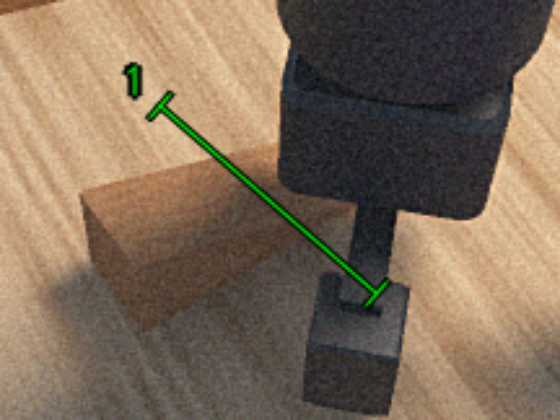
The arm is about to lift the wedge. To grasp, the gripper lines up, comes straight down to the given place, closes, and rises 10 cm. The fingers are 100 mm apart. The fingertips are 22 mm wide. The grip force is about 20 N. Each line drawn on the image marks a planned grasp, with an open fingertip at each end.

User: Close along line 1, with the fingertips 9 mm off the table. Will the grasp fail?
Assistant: No
